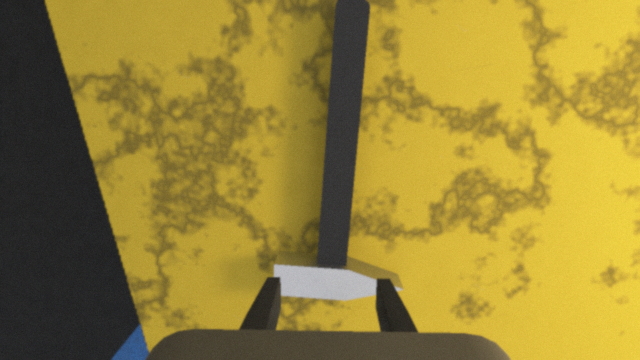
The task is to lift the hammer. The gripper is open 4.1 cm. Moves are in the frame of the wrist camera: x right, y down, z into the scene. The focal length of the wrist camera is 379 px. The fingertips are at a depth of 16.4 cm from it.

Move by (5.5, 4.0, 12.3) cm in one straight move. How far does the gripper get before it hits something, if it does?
About 13.4 cm

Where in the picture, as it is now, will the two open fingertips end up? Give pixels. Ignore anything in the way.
(370, 296) and (424, 297)
